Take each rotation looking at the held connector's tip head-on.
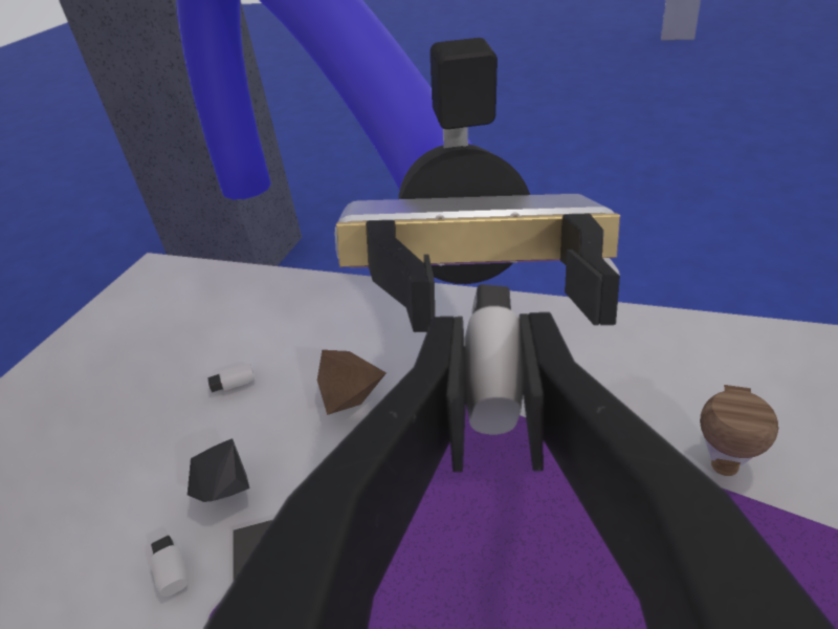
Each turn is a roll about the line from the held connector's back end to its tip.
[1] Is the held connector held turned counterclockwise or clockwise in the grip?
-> Counterclockwise

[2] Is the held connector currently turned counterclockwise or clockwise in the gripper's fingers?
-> Counterclockwise

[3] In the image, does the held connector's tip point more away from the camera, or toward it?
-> Away
